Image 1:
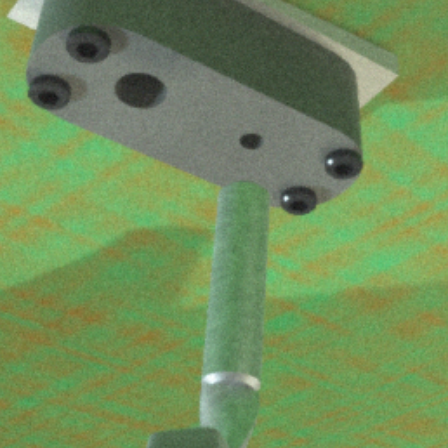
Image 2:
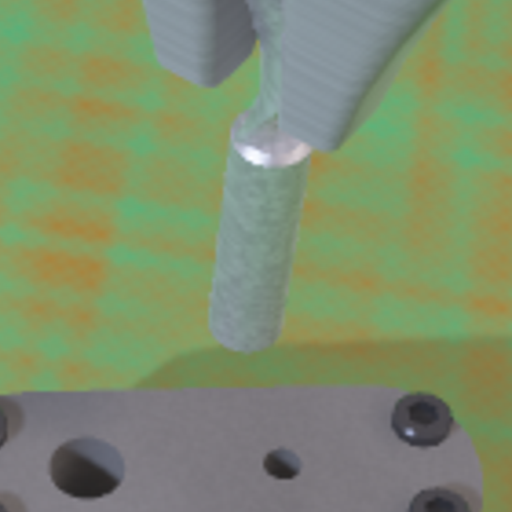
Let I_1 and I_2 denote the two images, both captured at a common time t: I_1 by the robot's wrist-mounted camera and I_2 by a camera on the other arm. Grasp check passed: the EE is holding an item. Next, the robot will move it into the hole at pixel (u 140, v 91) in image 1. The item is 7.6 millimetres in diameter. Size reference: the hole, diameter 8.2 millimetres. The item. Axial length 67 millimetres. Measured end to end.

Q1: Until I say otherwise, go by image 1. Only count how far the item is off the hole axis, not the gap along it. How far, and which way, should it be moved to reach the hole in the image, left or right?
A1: 16.8 mm left
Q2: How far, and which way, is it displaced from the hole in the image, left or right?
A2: 16.8 mm right
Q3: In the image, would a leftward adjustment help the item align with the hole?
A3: Yes
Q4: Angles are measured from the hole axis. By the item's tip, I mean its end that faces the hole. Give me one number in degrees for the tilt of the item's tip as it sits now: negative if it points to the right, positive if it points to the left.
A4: -2°
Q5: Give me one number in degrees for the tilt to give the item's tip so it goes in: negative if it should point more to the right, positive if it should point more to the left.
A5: +2°
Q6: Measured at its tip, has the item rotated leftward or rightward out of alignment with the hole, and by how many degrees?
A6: Rightward, 2°
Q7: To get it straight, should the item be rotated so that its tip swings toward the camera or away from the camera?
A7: Away from the camera
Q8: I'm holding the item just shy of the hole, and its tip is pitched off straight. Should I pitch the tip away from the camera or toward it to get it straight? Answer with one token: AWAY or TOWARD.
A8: AWAY
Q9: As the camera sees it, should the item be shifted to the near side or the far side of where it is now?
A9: the near side
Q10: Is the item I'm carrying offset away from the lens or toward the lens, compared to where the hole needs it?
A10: It's offset away from the lens.
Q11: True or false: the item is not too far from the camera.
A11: False
